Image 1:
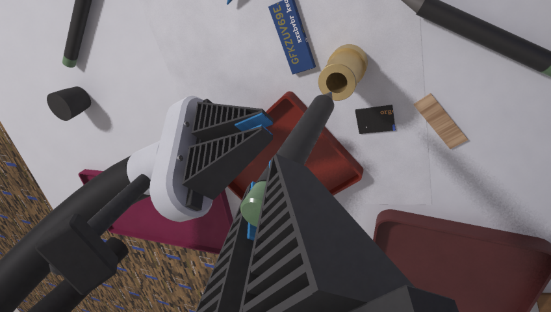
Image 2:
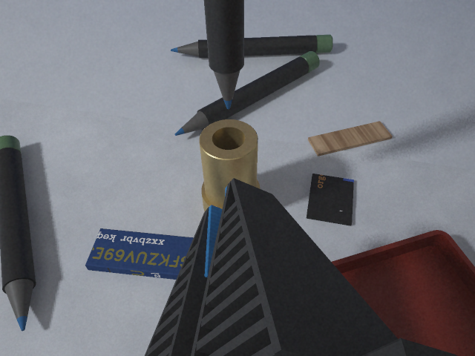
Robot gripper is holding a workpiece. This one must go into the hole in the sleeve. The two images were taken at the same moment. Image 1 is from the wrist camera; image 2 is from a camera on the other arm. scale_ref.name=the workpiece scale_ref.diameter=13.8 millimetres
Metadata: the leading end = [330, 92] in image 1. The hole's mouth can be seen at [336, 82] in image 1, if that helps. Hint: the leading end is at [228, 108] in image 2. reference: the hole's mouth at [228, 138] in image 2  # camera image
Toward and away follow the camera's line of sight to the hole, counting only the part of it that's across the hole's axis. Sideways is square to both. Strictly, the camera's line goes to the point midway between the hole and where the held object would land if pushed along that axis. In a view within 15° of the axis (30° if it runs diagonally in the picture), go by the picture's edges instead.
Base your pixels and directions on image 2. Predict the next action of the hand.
It's lined up and straight, so guide it straight in.
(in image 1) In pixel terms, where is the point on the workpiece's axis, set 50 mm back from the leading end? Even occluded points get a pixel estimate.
[311, 124]
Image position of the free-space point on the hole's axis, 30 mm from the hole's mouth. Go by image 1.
[327, 98]
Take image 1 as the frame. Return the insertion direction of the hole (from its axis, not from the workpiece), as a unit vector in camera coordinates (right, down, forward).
[0.35, -0.51, 0.79]
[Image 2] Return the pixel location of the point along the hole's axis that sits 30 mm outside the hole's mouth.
[226, 84]
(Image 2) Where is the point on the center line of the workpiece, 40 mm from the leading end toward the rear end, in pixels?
[224, 20]
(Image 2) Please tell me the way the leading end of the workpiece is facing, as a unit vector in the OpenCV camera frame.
[0.02, 0.66, 0.75]
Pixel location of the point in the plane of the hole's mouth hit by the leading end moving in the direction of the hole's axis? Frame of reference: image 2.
[229, 138]
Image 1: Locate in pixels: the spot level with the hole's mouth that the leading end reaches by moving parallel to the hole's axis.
[336, 83]
